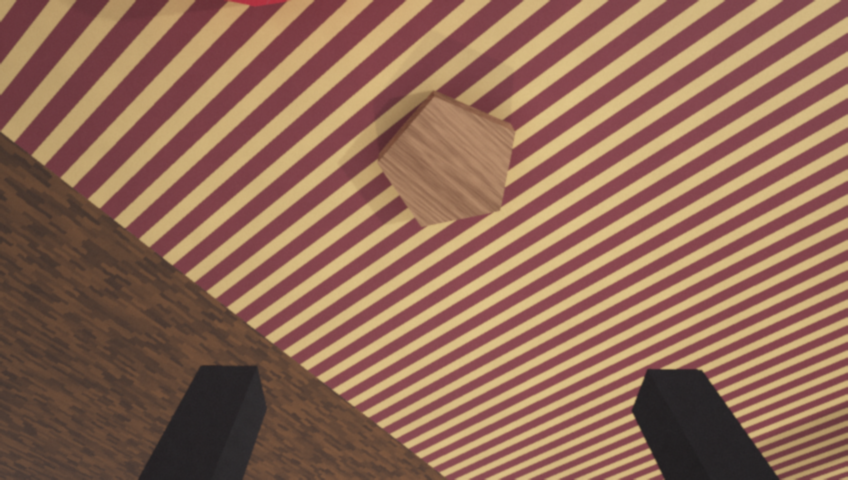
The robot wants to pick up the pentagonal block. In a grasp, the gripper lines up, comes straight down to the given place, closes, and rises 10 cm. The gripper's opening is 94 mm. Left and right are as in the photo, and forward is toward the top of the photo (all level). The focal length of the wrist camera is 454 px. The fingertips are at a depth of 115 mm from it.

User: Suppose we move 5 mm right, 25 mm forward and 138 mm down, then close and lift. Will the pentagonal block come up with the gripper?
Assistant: Yes
